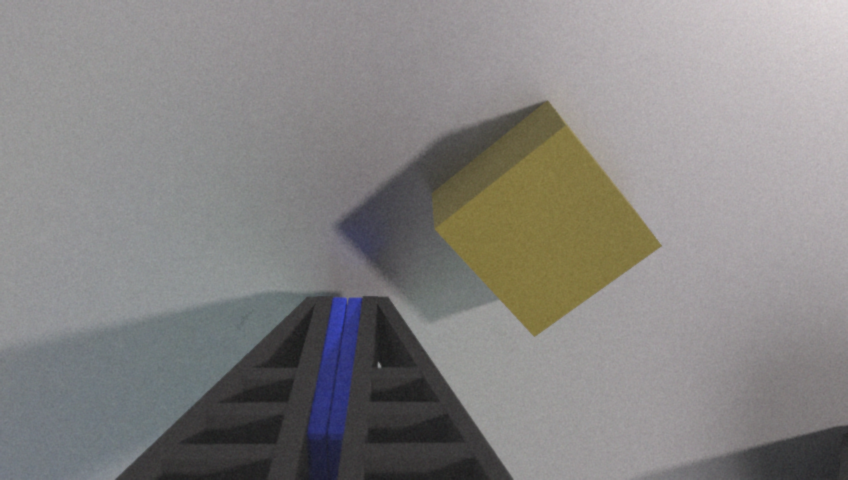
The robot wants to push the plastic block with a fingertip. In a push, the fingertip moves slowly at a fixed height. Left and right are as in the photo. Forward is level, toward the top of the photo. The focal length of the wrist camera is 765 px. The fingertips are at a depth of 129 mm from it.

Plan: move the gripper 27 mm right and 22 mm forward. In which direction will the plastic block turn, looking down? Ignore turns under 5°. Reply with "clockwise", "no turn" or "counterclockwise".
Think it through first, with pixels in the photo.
The push goes from (348, 324) to (517, 203).
In the photo, it goes mostly right.
The center of mass is at (541, 218).
The push's line passes above the center of mass.
Pushing right, above the center of mass, turns it clockwise.
Answer: clockwise
